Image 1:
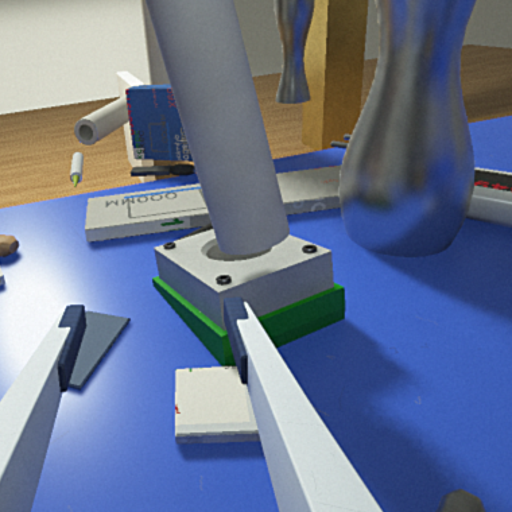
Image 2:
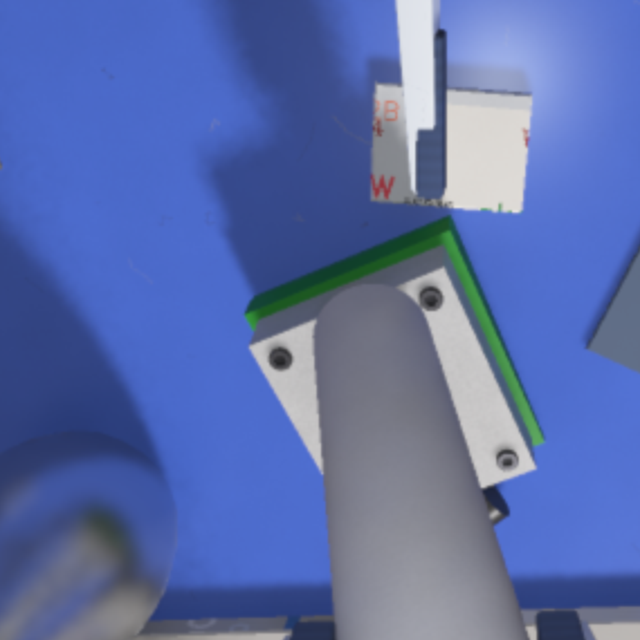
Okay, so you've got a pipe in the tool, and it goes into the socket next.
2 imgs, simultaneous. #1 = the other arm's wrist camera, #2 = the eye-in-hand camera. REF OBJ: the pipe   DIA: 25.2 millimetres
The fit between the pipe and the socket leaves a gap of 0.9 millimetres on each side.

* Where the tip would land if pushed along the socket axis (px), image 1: (257, 271)
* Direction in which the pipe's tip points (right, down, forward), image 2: [-0.15, -0.48, 0.87]
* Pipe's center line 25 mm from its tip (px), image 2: (381, 390)
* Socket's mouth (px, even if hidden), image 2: (389, 420)
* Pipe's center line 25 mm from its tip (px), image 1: (235, 171)
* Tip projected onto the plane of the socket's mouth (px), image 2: (375, 314)
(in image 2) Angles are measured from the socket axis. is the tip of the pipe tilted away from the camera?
yes
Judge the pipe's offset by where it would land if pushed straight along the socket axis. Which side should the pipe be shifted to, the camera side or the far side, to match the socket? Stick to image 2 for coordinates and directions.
The far side, 27.0 mm.
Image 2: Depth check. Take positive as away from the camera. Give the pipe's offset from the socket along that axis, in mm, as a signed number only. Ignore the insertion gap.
-27.0
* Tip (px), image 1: (253, 237)
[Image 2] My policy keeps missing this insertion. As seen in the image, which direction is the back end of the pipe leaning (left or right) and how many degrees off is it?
Right, 8 degrees
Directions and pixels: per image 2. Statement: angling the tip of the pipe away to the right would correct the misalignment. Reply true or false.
true
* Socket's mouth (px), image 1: (238, 245)
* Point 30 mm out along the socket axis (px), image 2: (383, 489)
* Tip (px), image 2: (371, 338)
